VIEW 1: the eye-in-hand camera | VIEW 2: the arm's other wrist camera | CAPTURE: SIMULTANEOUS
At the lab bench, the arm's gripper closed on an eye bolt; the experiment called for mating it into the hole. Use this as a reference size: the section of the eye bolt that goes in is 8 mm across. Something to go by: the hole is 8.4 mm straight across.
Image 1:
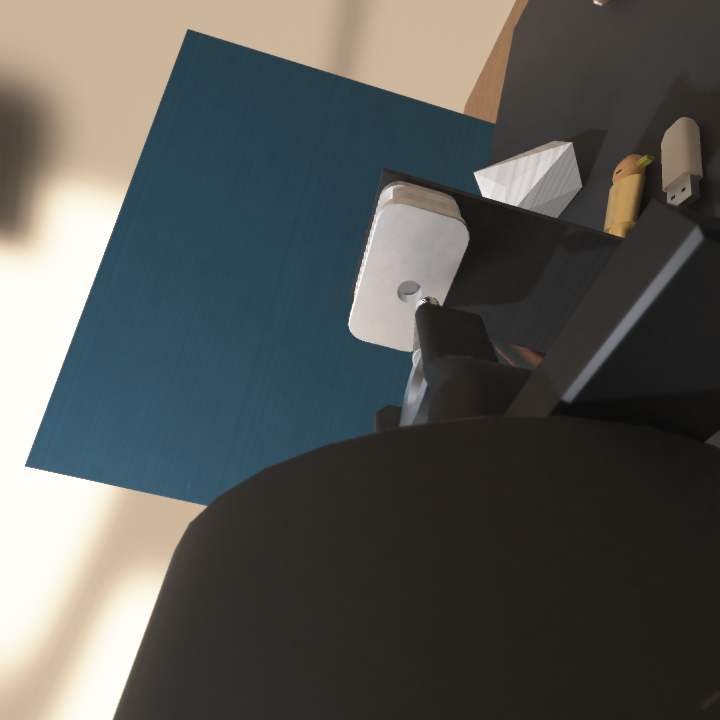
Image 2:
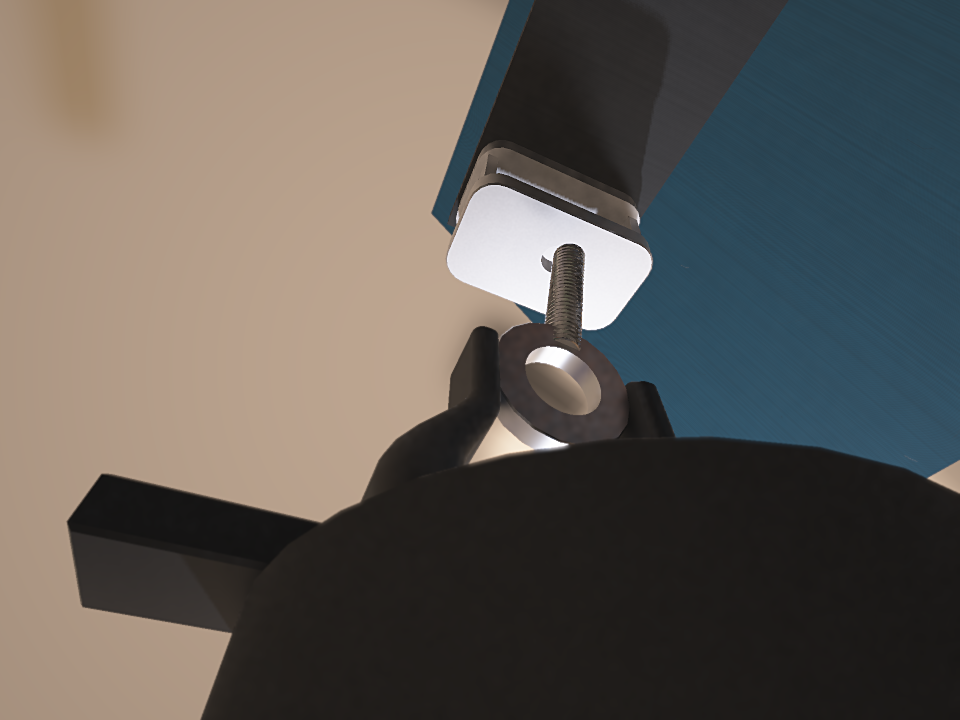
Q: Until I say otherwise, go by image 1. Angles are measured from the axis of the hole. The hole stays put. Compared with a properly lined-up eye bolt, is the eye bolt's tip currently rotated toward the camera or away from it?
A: The tip is rotated 5° away from the camera.

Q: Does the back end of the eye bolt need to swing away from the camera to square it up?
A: Yes

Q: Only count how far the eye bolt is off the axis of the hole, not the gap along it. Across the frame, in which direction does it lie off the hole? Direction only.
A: right

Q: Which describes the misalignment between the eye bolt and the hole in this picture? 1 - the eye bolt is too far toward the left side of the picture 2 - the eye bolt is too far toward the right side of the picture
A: 2

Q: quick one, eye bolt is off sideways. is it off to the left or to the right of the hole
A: to the right

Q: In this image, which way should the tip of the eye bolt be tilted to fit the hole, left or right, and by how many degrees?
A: Left, 3 degrees

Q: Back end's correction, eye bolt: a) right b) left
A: a

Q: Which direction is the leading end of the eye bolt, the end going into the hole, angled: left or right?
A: right

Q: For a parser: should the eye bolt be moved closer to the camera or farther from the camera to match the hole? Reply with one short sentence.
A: It should be moved closer to the camera.

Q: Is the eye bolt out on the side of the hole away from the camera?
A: Yes
